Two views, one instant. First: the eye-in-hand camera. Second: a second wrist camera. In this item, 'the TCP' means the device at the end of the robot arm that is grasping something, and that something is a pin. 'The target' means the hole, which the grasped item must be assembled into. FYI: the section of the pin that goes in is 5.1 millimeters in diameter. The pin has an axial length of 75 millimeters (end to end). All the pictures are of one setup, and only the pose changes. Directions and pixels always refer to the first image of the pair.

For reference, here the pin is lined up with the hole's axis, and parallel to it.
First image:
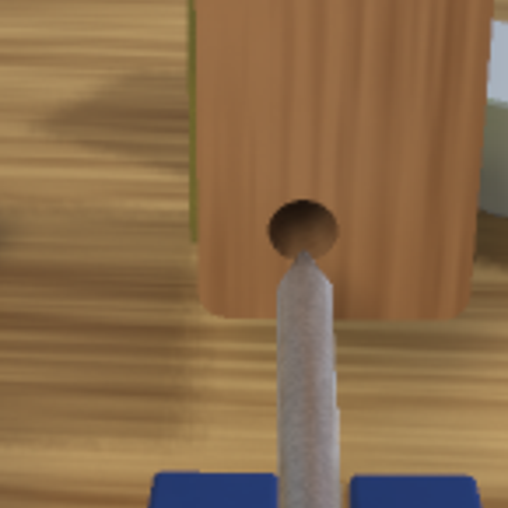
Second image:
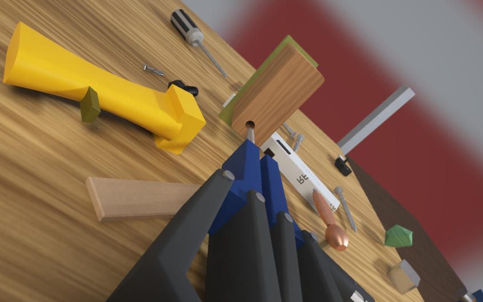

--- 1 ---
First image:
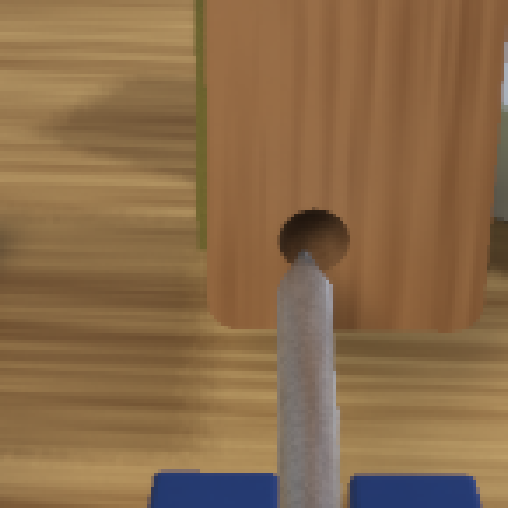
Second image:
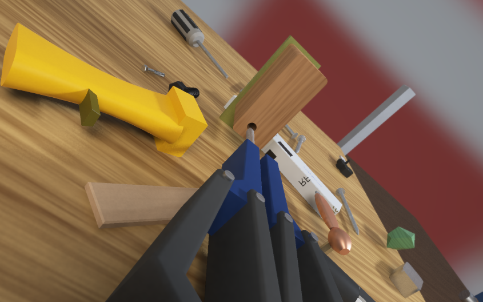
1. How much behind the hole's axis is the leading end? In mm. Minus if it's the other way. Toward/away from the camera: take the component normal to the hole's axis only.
0.6
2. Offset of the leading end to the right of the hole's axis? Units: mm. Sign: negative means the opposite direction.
-1.1
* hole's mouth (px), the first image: (314, 240)

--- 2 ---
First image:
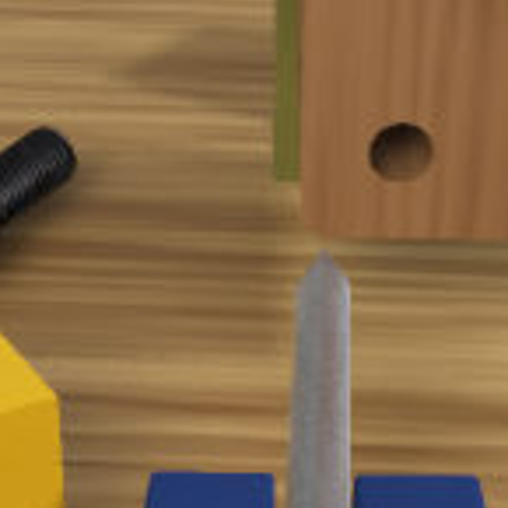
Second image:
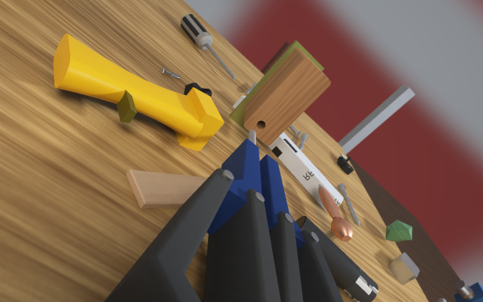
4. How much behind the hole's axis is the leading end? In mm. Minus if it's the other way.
0.1
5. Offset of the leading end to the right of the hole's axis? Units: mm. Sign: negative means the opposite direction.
-8.5
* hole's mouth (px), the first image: (401, 153)

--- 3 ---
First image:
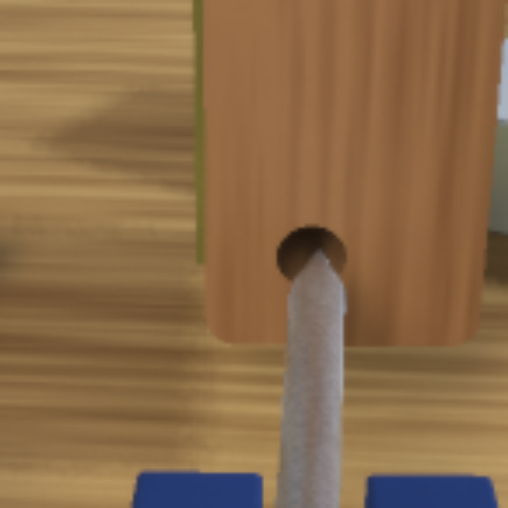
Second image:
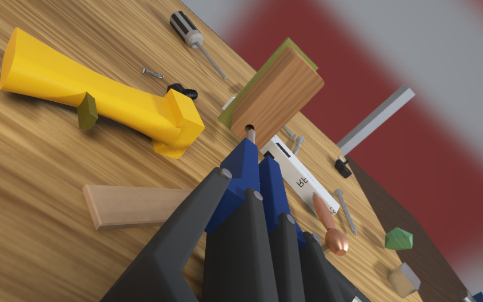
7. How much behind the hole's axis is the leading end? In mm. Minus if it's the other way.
-1.5
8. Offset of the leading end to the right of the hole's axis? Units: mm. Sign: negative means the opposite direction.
0.7
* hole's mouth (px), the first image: (311, 257)

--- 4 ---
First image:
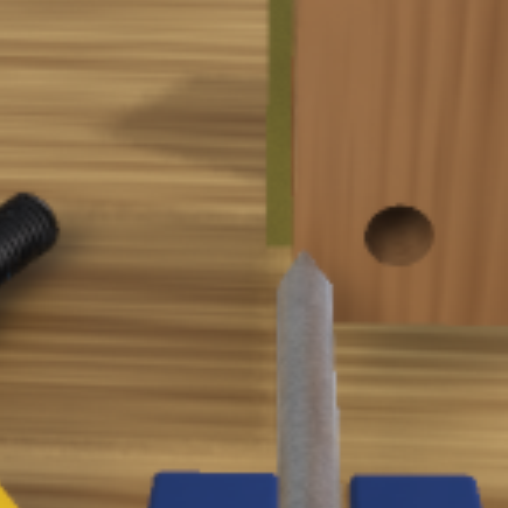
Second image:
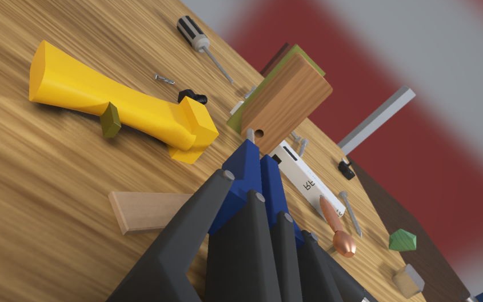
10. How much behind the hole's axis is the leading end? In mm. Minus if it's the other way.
-1.7
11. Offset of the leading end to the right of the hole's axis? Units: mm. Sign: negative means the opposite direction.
-9.4
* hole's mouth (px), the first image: (399, 236)

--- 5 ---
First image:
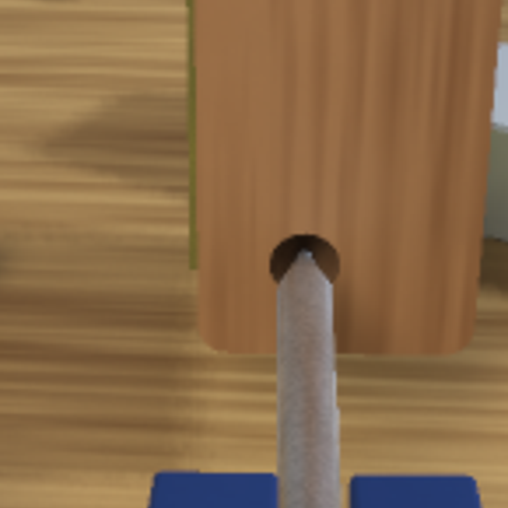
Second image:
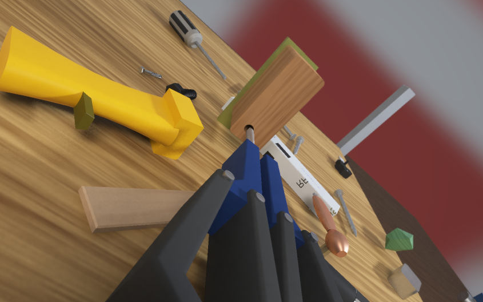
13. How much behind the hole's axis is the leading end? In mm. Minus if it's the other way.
-1.4
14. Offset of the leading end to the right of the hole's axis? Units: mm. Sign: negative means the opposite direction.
-0.1
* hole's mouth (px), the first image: (304, 265)
